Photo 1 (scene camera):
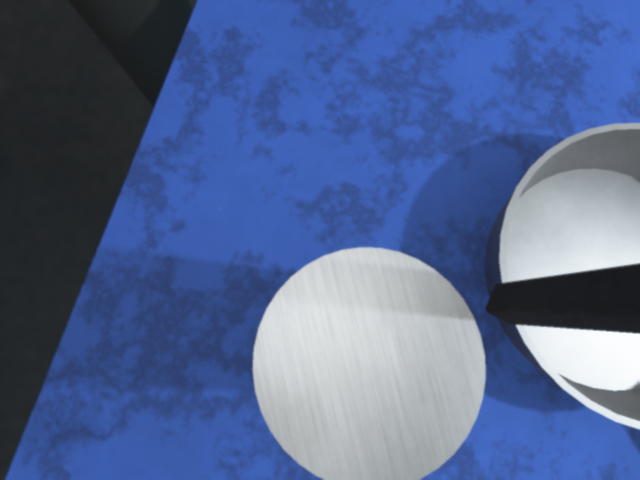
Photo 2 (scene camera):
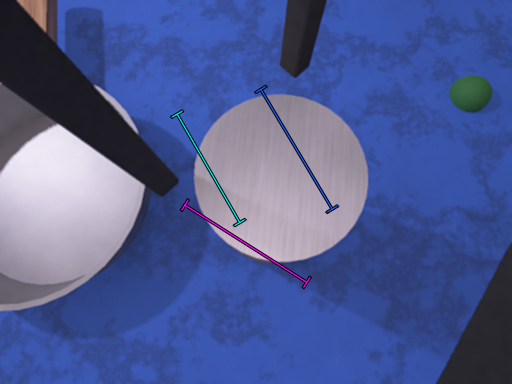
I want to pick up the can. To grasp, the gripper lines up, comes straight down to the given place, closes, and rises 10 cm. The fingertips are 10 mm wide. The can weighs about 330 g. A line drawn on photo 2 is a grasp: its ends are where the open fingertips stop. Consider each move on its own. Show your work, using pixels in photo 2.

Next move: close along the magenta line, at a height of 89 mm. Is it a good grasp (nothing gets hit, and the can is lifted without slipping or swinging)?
Open fingertips: (184, 205) and (306, 282)
Way in: clear.
The fingers overlap it by 33 mm from their tips.
They meet a corner or a slope.
That's too steep for friction to hold.
Answer: No.

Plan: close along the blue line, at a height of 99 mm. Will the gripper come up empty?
Open fingertips: (260, 89) and (332, 209)
Way in: a finger hits the can at (361, 210).
Answer: Yes.
